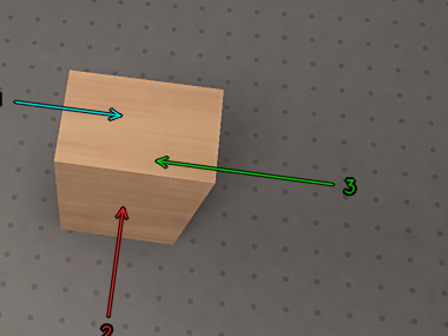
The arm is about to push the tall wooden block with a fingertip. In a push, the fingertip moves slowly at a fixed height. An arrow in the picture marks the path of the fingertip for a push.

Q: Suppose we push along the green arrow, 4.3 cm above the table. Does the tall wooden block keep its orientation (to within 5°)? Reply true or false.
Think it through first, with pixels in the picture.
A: The push goes from (333, 184) to (157, 161).
In the picture, it goes mostly left.
The center of mass is at (129, 170). Projected to the push's height, it's at (132, 158).
The push's line passes through the center of mass.
Pushing left, through the center of mass, slides it with almost no turn.
Answer: true
